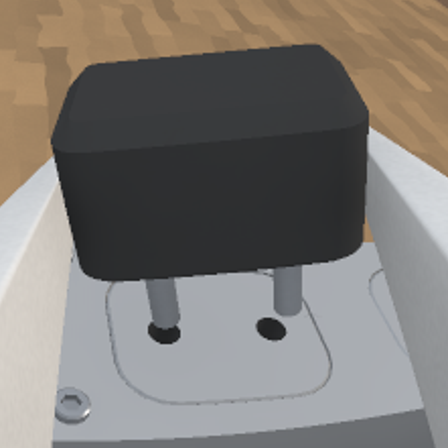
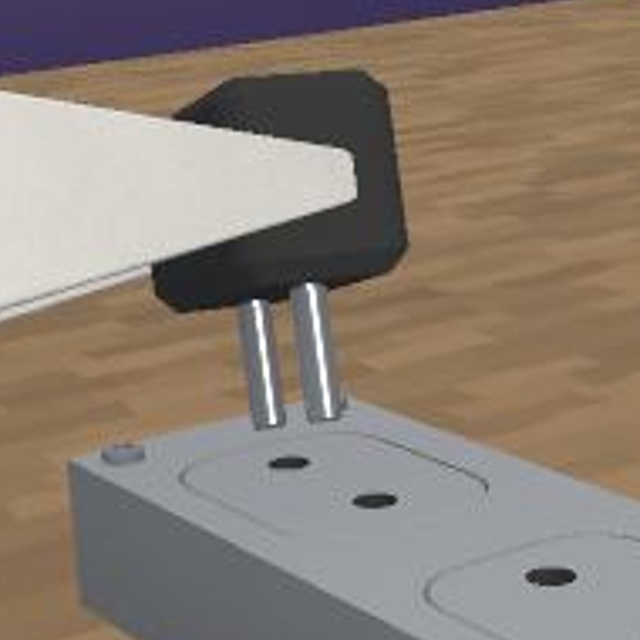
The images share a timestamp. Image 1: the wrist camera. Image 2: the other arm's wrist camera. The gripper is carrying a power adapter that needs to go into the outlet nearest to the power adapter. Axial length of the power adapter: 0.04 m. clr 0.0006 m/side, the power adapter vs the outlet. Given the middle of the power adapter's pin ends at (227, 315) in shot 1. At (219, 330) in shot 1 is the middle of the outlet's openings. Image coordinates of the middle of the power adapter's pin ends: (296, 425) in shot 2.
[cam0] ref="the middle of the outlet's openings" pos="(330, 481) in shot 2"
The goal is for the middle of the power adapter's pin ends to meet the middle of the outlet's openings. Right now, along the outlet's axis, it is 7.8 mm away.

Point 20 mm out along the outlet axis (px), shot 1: (250, 243)
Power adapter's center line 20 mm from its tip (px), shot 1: (217, 213)
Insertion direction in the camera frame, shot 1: [-0.23, 0.88, 0.41]
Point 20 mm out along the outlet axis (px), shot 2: (322, 326)
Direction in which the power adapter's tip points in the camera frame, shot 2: [0.13, 0.99, -0.01]
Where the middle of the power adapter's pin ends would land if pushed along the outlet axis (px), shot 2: (300, 485)
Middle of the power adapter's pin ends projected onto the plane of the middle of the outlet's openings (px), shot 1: (215, 347)

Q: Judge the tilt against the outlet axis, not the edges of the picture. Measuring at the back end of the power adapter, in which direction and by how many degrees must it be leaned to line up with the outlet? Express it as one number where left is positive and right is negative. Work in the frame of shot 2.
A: -4.5°

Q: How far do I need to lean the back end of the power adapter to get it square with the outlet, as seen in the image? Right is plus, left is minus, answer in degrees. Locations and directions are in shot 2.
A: 4.5°

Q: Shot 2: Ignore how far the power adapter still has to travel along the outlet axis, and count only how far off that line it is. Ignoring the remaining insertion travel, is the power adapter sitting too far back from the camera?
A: No.

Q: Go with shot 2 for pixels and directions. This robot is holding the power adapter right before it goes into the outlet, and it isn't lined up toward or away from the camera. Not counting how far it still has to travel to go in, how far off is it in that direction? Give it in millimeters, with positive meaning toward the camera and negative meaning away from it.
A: +1 mm

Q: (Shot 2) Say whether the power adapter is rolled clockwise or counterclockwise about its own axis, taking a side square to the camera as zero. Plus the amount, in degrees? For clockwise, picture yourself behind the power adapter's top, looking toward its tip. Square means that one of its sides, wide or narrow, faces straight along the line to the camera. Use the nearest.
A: 21.1 deg counterclockwise

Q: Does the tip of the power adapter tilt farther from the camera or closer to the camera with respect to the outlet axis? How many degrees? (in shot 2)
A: 17.3 deg closer

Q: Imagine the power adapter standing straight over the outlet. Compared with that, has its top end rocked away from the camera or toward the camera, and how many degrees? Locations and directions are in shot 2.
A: Away from the camera, 17.3 degrees.

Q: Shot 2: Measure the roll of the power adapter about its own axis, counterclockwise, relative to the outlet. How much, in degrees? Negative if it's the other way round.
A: -10.8
